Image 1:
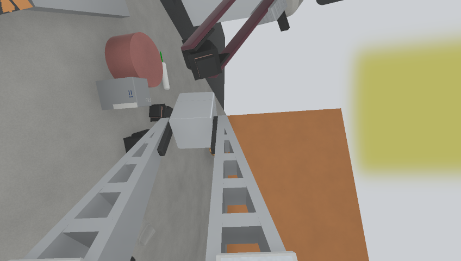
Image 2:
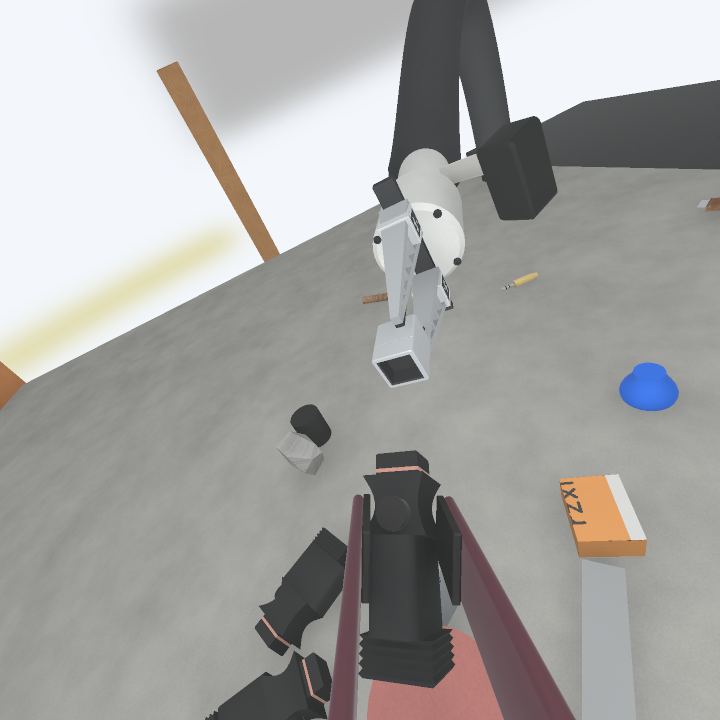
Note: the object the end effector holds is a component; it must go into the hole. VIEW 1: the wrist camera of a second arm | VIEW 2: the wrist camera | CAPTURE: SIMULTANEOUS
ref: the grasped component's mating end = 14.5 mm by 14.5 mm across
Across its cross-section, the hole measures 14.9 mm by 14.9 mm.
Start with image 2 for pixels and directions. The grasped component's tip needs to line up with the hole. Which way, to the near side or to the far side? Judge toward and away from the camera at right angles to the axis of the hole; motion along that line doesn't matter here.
Far side

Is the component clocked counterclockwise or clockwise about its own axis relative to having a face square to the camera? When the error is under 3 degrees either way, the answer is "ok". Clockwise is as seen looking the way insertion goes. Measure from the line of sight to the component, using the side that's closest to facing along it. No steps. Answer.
Counterclockwise

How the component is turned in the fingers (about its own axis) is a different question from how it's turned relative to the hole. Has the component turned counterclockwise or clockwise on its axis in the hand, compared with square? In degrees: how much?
Counterclockwise, 23 degrees

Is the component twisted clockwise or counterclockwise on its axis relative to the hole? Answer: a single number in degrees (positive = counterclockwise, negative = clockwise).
-6

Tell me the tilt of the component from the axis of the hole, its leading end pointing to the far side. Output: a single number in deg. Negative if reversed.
-15

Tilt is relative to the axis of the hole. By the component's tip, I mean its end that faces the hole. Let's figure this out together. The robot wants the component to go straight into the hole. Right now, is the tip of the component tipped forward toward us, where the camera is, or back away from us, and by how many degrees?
Forward toward us, 15 degrees.

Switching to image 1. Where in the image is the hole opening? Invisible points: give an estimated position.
(199, 107)

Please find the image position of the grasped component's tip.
(207, 68)

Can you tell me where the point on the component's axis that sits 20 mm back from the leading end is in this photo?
(203, 60)

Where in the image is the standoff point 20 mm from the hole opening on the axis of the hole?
(202, 90)

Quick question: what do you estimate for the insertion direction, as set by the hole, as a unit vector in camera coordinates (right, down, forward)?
[0.02, 0.66, -0.75]

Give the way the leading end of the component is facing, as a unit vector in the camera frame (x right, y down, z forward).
[0.29, 0.61, -0.74]

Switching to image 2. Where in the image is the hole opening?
(400, 370)

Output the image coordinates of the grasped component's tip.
(402, 456)

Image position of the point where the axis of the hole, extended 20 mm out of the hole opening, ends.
(396, 407)

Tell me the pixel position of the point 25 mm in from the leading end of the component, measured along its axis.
(405, 535)

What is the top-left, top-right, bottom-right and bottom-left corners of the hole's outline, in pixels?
(377, 363), (409, 355), (422, 377), (392, 384)

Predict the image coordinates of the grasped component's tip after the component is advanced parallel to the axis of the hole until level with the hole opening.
(410, 364)

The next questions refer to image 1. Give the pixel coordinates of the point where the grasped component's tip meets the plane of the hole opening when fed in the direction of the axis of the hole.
(201, 98)
